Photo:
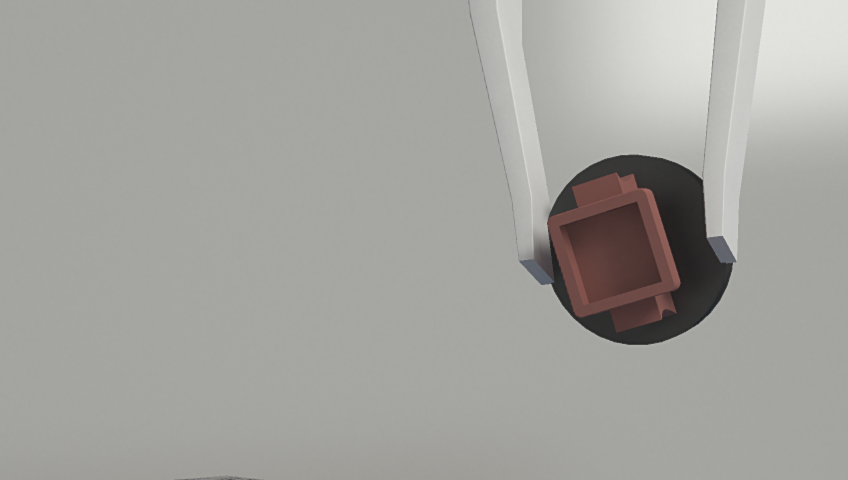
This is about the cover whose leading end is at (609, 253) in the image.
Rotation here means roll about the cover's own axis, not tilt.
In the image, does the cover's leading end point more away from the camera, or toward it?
Toward
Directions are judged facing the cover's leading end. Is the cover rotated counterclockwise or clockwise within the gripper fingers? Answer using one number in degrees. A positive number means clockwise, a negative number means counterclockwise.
-10
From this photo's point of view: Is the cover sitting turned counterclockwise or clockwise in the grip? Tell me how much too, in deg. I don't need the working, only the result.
10° counterclockwise
